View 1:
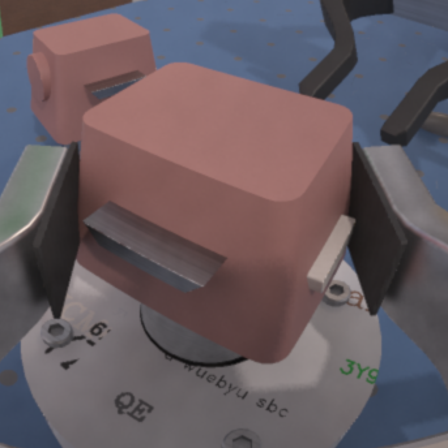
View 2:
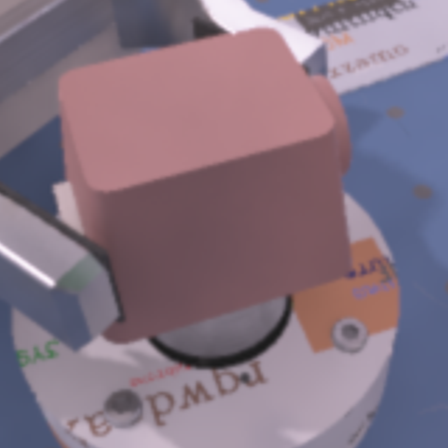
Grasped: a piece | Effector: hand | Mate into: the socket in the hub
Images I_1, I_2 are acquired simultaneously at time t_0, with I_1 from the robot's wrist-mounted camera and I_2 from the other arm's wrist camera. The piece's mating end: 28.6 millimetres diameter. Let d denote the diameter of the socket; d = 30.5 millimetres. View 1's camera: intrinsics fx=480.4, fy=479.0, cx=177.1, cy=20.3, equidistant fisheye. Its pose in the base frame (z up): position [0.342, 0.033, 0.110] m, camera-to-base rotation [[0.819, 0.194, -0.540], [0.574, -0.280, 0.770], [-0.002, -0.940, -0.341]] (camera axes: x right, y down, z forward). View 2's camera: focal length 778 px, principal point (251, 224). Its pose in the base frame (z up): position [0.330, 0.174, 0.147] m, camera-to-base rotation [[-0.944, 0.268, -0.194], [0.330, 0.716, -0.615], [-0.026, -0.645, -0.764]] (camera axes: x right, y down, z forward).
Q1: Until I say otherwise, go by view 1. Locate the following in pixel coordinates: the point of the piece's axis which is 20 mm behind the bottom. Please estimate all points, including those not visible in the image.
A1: (213, 248)

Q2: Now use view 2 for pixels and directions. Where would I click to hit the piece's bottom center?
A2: (213, 295)

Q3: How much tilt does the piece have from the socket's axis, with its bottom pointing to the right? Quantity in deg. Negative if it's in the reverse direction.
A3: 0

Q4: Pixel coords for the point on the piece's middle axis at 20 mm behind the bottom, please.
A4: (206, 229)

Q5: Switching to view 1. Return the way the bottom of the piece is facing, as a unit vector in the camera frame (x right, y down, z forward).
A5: [0.00, 0.94, 0.34]

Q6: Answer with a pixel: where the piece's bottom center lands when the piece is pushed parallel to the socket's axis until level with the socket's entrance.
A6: (209, 311)

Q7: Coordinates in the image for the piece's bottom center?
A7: (209, 309)

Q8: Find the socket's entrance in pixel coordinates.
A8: (211, 308)

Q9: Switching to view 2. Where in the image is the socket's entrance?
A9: (214, 300)

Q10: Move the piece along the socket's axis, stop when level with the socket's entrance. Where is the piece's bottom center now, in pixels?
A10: (213, 297)

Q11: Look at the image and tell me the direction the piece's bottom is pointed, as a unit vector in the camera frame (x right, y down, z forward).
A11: [0.02, 0.65, 0.76]

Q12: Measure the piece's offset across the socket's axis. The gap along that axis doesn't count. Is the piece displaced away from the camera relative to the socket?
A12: Yes

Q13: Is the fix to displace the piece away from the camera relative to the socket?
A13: No

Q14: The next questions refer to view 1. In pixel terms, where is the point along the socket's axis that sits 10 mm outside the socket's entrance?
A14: (213, 280)
